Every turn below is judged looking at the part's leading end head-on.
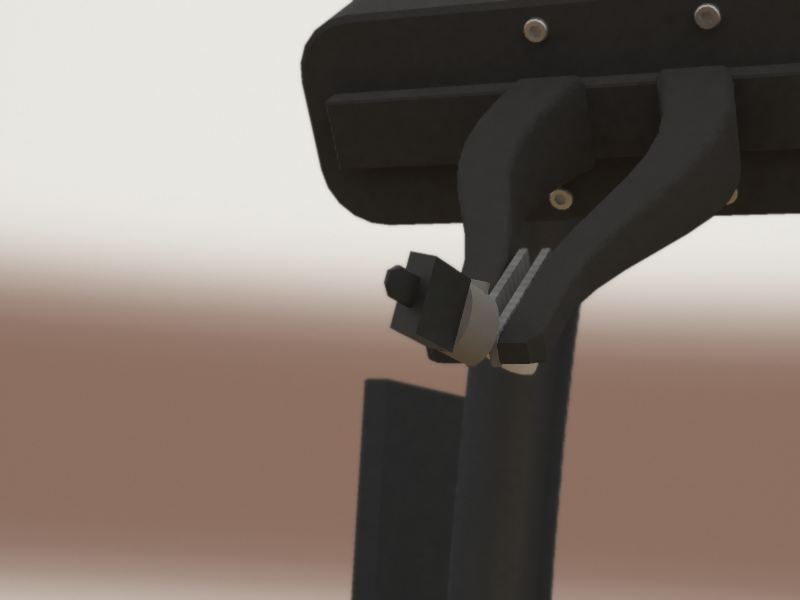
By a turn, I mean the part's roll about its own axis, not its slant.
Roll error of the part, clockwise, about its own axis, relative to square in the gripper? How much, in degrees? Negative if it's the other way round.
11

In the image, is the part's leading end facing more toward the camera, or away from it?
Toward

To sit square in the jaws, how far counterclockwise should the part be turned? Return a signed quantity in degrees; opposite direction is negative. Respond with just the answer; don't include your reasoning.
11
